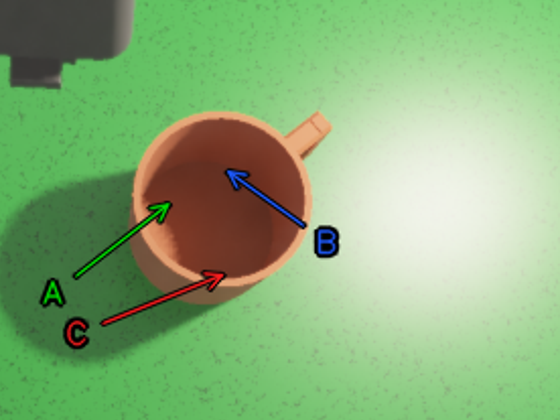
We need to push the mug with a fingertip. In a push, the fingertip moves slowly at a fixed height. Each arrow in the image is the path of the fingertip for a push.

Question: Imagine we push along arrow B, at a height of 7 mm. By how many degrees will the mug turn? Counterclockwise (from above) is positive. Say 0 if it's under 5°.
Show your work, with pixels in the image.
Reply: The push goes from (303, 225) to (228, 172).
In the image, it goes mostly left.
The center of mass is at (218, 210). Projected to the push's height, it's at (212, 220).
The push's line passes above the center of mass.
Pushing left, above the center of mass, turns it counterclockwise.
Answer: 31
